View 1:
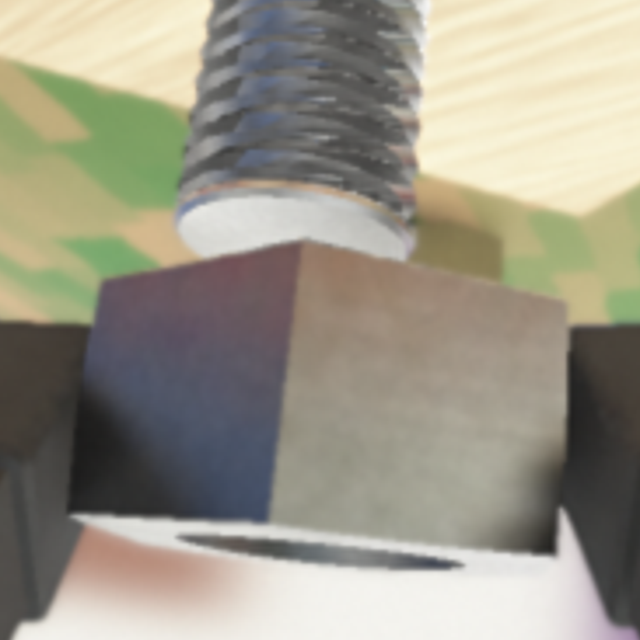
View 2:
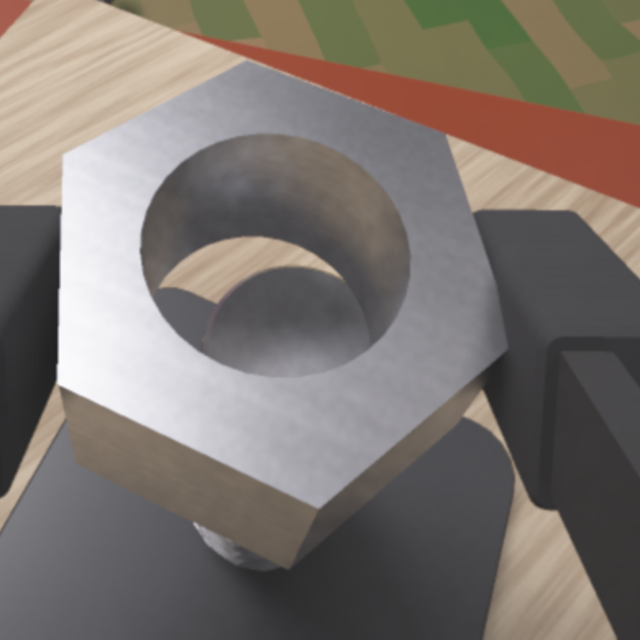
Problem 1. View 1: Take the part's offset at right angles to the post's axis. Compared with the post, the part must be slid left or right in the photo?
Left

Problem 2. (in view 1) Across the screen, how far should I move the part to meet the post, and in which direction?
4.7 mm to the left

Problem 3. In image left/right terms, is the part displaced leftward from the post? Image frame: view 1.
No

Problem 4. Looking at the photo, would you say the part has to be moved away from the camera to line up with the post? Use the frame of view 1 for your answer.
Yes

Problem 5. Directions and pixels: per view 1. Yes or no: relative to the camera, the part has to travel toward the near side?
No

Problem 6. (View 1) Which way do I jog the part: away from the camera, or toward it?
away
